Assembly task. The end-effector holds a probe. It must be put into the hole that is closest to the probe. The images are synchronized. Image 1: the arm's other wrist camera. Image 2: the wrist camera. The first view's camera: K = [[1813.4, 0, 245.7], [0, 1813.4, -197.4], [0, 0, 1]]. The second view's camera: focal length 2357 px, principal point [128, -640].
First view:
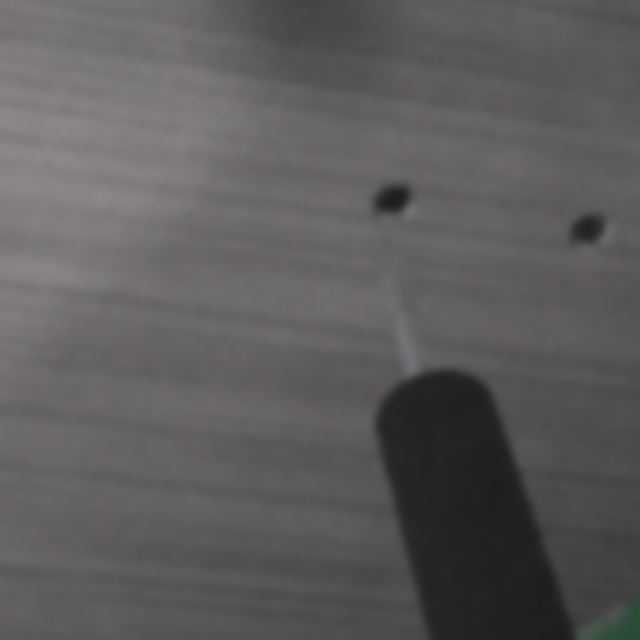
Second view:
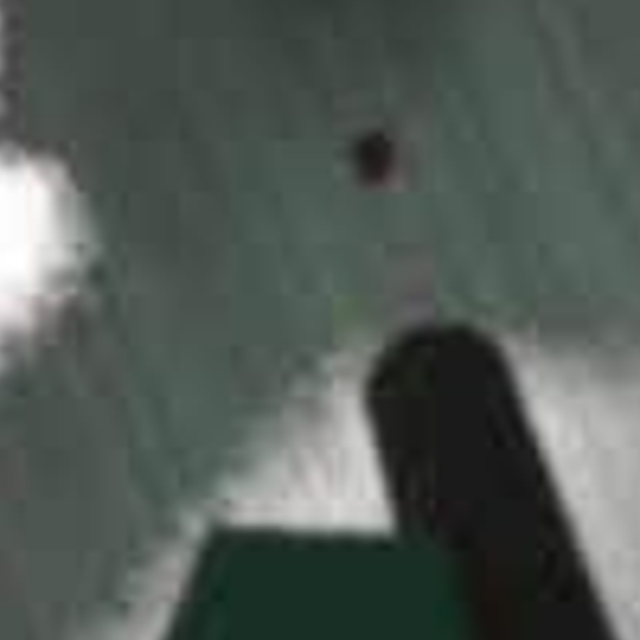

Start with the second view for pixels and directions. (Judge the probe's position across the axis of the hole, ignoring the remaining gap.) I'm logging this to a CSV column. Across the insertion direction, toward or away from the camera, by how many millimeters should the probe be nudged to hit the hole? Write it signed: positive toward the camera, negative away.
2.2

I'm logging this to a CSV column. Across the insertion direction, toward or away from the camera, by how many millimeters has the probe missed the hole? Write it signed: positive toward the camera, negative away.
-2.2

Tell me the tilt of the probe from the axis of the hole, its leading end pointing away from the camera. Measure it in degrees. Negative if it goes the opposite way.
0

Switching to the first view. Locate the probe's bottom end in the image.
[381, 238]

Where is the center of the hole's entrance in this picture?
[394, 203]

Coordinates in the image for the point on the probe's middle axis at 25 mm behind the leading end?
[481, 569]

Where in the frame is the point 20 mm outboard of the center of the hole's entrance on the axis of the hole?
[472, 426]

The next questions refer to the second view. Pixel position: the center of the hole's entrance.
[374, 156]

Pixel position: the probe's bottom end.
[390, 242]

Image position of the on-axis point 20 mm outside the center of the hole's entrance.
[422, 355]

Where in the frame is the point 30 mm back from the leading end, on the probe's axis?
[508, 610]

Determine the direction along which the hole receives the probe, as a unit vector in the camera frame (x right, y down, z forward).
[0.00, -0.08, 1.00]

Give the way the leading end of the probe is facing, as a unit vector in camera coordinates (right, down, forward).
[-0.03, -0.07, 1.00]

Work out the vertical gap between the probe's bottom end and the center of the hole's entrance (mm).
4.9 mm

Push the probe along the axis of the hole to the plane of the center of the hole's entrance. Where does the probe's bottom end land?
[380, 198]

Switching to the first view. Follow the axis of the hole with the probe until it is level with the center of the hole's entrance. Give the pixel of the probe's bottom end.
[365, 190]

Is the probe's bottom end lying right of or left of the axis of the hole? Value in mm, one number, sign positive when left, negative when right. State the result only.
1.4

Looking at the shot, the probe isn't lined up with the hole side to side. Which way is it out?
Left
